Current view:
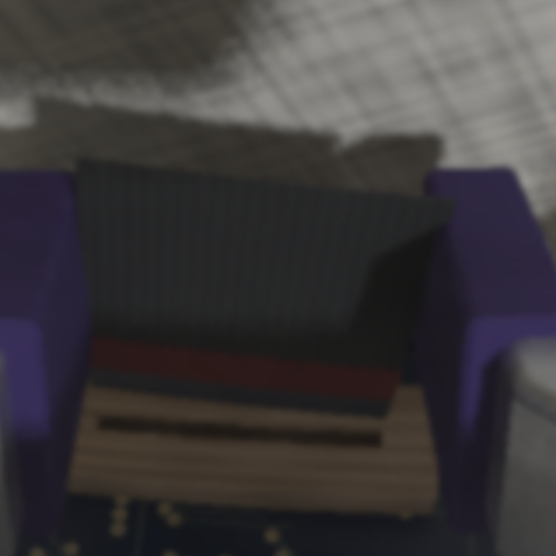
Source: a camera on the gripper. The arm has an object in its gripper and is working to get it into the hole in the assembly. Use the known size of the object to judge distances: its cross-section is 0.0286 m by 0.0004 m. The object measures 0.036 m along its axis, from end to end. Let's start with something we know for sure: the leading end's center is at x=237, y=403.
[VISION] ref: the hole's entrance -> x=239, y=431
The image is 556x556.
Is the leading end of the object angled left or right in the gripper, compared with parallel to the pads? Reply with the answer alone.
Left

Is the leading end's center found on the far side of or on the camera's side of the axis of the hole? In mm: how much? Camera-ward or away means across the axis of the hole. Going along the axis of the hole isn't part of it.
3.4 mm to the camera's side

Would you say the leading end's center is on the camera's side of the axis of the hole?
Yes

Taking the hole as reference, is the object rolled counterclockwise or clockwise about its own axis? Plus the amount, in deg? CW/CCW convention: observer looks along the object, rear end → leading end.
1° clockwise

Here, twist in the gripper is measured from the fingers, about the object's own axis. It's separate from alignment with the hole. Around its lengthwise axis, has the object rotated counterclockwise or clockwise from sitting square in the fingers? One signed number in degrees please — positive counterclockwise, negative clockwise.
-5

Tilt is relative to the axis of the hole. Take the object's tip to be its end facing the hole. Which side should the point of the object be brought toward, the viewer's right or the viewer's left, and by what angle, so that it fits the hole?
The viewer's right, 4°

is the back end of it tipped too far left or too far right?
right

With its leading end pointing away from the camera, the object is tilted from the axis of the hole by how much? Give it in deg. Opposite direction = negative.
1
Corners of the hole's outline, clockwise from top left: x=99, y=413, x=382, y=431, x=382, y=446, x=97, y=428
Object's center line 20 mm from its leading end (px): x=251, y=296
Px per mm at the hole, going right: 9.5
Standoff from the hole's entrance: 13.2 mm
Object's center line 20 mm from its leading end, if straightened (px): x=233, y=294
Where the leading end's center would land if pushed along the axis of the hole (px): x=239, y=460
